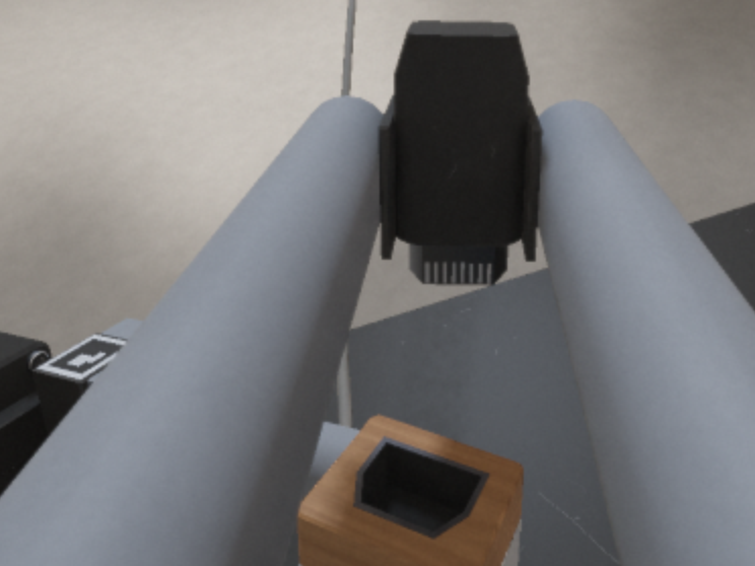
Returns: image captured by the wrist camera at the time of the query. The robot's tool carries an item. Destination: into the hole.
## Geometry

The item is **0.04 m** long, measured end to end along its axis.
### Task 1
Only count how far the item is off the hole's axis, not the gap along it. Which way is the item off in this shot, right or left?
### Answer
It's off to the right.
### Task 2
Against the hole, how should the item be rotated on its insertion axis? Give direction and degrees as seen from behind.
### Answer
Clockwise 23°
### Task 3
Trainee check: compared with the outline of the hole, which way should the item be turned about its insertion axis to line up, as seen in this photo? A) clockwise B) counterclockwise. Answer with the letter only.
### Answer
A
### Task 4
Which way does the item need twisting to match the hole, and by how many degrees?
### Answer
Clockwise, 23°
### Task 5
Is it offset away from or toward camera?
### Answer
Away
